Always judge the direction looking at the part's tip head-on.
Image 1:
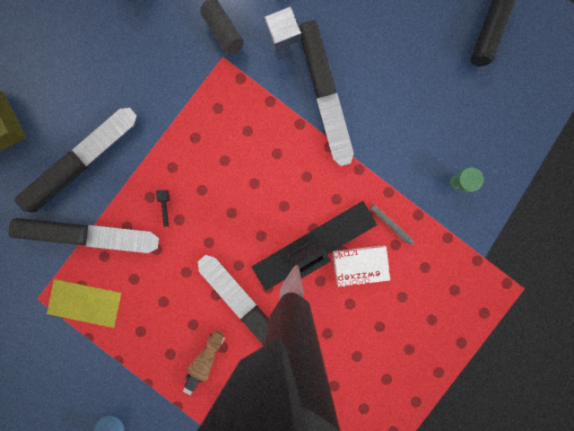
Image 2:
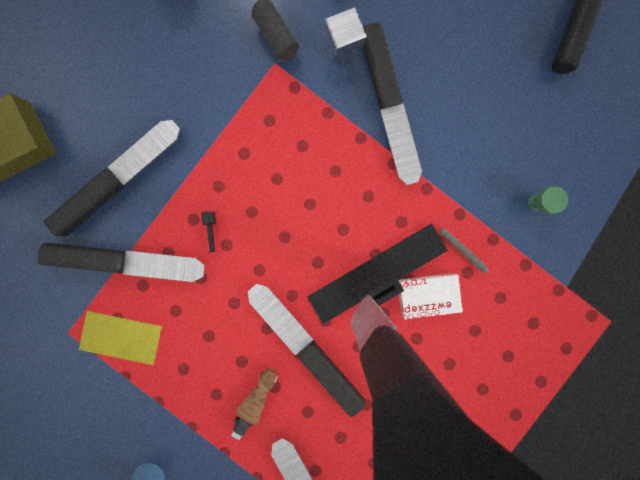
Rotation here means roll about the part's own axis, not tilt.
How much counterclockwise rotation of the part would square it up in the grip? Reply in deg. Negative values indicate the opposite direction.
27
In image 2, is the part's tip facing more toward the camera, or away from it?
Away
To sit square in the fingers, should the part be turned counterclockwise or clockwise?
Counterclockwise
